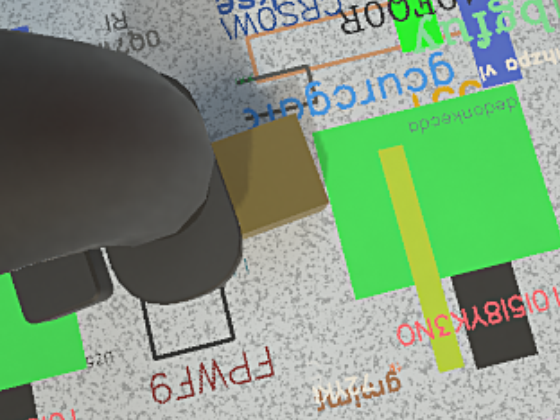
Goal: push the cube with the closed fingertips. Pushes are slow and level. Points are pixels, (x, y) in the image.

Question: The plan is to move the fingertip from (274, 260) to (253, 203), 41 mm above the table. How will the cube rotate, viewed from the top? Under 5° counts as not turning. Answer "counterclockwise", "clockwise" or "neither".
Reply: clockwise
